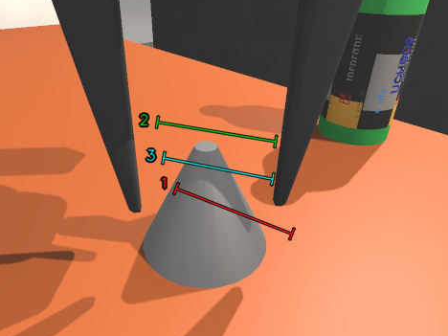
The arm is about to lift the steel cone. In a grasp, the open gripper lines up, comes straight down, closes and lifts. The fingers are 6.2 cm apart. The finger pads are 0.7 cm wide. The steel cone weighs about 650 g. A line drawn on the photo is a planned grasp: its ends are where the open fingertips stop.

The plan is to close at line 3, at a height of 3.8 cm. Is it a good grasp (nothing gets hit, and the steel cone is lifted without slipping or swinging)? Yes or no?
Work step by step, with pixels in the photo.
Open fingertips: [163, 157] and [272, 179]
Way in: clear.
The fingers overlap it by 0.7 cm from their tips.
They meet a corner or a slope.
That's too steep for friction to hold.
Answer: No
